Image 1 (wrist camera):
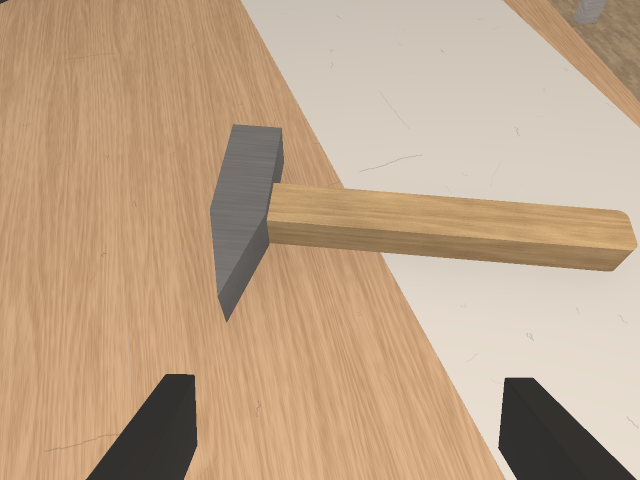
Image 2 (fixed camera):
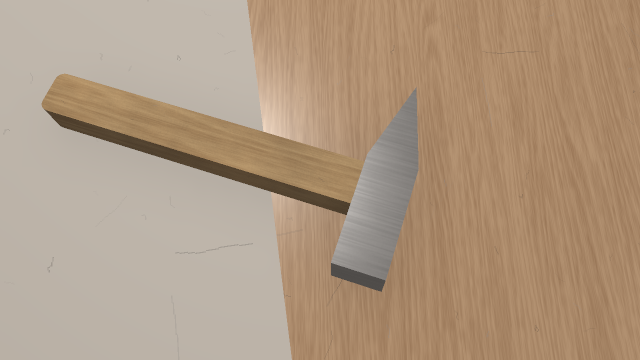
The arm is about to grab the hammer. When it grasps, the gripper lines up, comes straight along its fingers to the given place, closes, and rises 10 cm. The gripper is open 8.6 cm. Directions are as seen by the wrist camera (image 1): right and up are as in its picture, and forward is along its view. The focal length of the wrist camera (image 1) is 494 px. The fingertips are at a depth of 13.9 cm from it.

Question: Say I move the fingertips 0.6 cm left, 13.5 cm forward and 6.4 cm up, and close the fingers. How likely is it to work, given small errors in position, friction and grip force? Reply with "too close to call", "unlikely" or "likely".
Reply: unlikely
